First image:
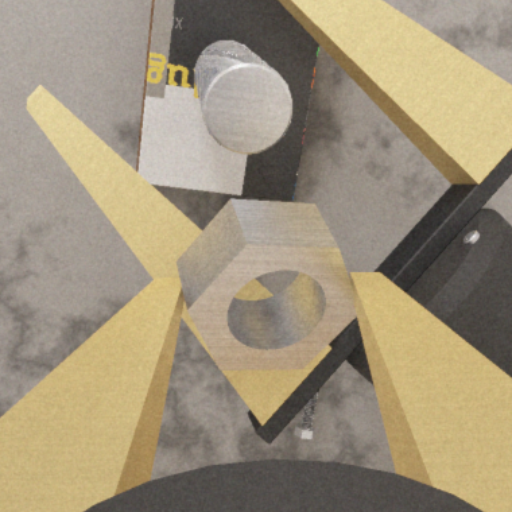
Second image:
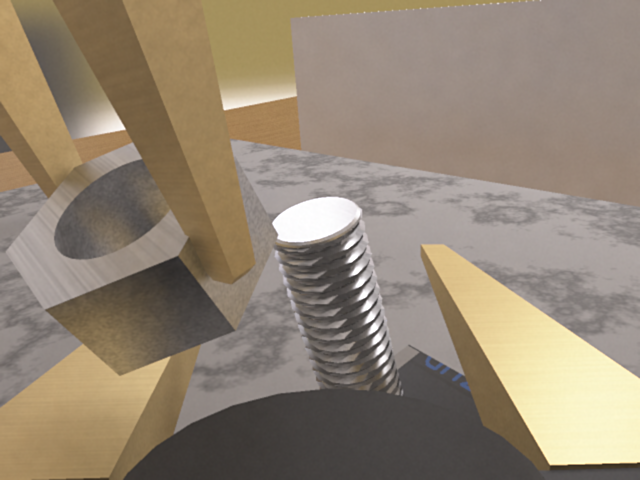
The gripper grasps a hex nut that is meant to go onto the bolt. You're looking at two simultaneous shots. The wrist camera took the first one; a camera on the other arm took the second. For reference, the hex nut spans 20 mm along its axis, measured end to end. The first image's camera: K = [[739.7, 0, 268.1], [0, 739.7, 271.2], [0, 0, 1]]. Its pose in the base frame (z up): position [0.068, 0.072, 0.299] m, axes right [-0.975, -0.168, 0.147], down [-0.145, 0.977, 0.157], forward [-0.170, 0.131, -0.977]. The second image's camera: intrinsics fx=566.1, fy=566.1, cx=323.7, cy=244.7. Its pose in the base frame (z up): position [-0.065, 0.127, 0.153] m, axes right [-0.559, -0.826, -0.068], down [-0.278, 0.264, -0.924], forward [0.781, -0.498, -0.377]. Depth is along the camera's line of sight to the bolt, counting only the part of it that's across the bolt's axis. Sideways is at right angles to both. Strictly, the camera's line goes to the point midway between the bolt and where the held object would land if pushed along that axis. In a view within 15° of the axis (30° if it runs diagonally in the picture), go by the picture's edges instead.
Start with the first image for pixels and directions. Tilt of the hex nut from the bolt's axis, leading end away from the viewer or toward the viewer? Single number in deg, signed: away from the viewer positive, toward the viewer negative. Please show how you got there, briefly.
Leading end at (258, 263)
20 mm back along its center line: (276, 310)
If it were straight, that would be at (267, 292)
The difference has a component of 21.6 px away from the viewer
At about 3.77 px/mm, that's 21.6 / 3.77 = 5.7 mm
Its back end leans asin(5.7 / 20) = 17° that way, so its leading end points toward the viewer
Answer: -17
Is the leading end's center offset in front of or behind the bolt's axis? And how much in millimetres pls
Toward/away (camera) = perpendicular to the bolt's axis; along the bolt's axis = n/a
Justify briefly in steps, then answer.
The first image: leading end at (258, 263), bolt at (248, 110)
The second image: leading end at (176, 277), bolt at (313, 218)
Let g be the gap along the axis, d the offset away from the first image's camera, and s the offset to the right in the first image
s ≈ -11.9 mm
In the first image it looks 35.3 mm out along the axis: 0.18 g + 0.97 d + 0.17 s = 35.3
In the second image it looks -4.0 mm out along the axis: 0.9 g - 0.37 d - 0.22 s = -4.0
Solving: g = 7.9 mm, d = 37.0 mm
Answer: Behind, 37.0 mm
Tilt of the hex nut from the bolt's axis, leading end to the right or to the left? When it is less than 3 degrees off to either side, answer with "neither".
neither
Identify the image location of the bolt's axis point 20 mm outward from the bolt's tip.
(256, 123)
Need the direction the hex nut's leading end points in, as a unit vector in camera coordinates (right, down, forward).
[-0.23, -0.58, 0.78]
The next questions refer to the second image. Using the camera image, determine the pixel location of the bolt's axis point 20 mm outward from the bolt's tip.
(292, 142)
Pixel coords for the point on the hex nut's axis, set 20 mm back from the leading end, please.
(119, 206)
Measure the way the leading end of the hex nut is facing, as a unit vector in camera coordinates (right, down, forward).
[0.32, 0.66, 0.68]
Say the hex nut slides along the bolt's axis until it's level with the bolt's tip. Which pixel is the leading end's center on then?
(190, 309)
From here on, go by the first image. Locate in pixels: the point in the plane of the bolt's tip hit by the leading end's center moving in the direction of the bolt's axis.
(255, 253)
